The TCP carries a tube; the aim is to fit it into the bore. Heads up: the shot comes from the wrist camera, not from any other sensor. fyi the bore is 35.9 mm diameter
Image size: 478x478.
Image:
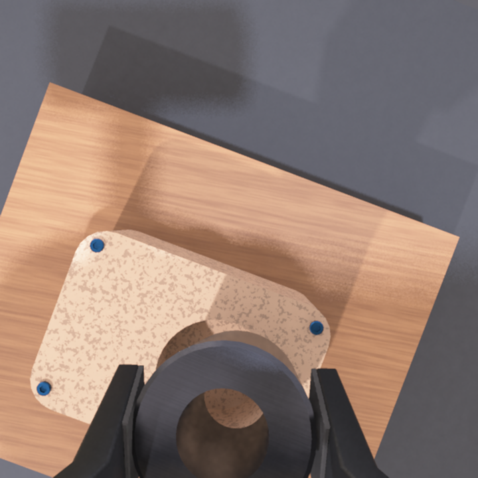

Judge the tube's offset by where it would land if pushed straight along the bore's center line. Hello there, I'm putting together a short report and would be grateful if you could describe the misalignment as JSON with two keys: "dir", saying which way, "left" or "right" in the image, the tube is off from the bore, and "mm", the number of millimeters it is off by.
{"dir": "right", "mm": 6.5}

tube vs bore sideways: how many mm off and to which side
6.5 mm, right

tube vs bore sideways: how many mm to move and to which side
6.5 mm, left

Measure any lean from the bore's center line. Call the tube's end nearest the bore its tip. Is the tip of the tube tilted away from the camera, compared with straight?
Yes

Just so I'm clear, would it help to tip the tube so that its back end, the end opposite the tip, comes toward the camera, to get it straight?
No

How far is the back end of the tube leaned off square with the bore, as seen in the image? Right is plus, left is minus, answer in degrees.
-4°

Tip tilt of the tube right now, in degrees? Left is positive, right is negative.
-4°

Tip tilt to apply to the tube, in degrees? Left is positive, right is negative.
+4°
